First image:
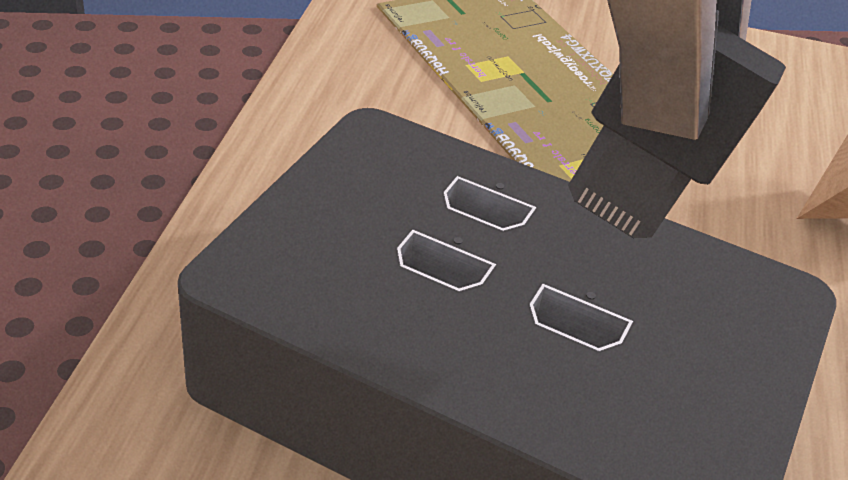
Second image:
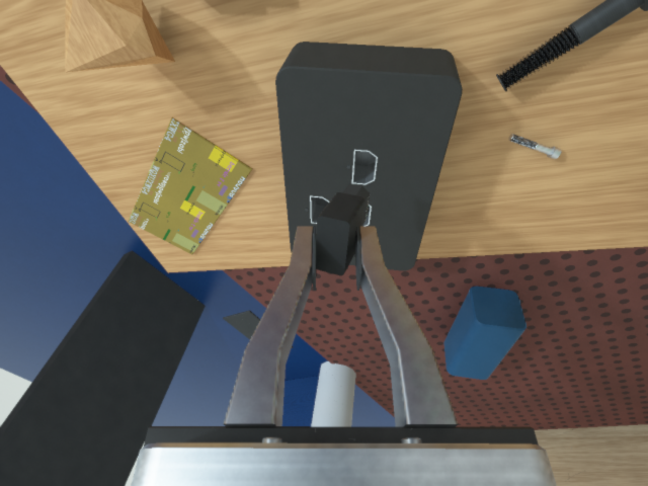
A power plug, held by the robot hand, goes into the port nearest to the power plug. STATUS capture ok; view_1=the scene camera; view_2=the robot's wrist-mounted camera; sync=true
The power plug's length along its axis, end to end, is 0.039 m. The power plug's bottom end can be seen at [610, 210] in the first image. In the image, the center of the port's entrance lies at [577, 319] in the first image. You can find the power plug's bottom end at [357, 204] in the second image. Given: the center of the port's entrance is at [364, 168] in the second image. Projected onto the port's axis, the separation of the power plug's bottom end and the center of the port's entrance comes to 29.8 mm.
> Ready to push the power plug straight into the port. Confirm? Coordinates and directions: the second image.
Not yet. Tilt the power plug's rear end 11 deg to the right and 13 deg further from the camera, pivoting on its tip. Shift the power plug 0.001 m to the right. Then guide it straight in.
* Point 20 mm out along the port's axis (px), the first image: [596, 249]
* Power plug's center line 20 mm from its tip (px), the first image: [662, 127]
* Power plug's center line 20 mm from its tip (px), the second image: [345, 223]
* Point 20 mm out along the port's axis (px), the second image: [361, 191]
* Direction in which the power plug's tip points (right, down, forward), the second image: [0.33, -0.50, 0.80]
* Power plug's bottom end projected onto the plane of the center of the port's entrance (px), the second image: [362, 167]
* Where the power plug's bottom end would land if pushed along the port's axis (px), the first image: [580, 317]
